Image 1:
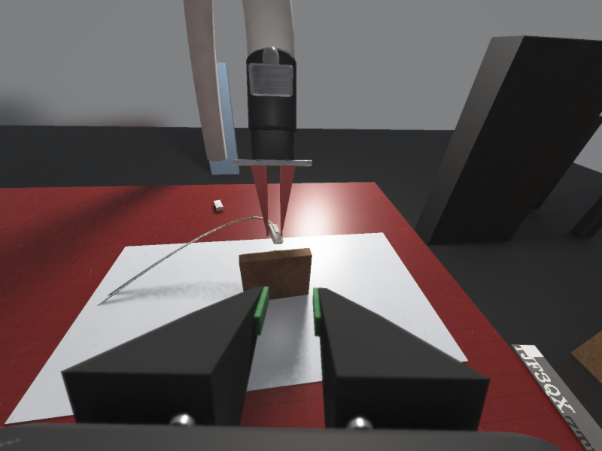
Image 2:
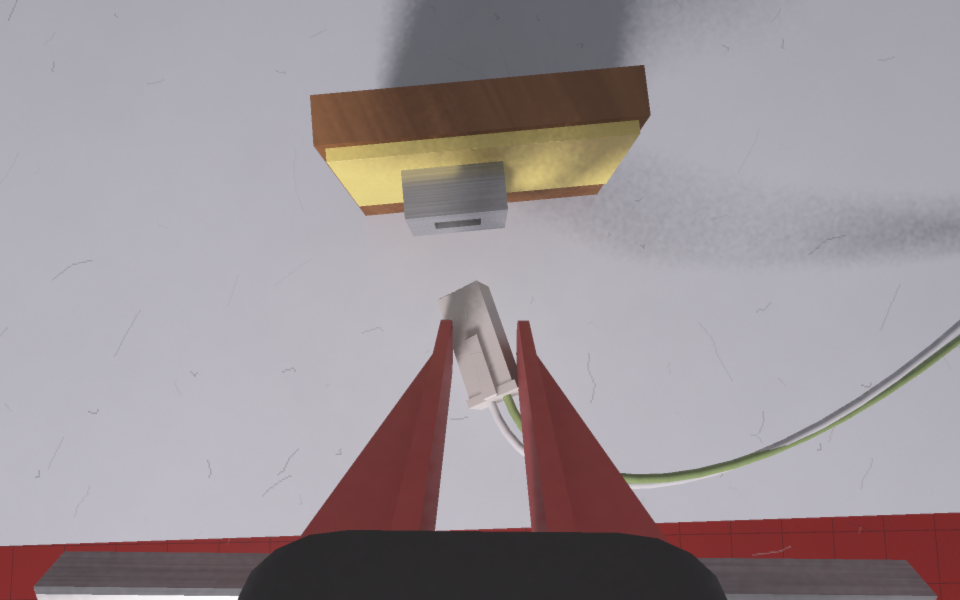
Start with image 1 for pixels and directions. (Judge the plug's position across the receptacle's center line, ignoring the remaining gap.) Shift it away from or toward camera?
Away
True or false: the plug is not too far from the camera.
True
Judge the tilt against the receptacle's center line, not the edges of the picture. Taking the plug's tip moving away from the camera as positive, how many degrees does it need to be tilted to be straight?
-16°
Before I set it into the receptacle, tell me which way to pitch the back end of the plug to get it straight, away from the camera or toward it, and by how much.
Away from the camera by 16°
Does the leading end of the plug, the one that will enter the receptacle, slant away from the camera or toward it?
away
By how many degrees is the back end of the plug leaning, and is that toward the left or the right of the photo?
11°, toward the left.
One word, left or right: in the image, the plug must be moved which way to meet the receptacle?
left
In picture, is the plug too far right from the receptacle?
Yes
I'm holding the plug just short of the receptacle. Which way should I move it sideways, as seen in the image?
Left.
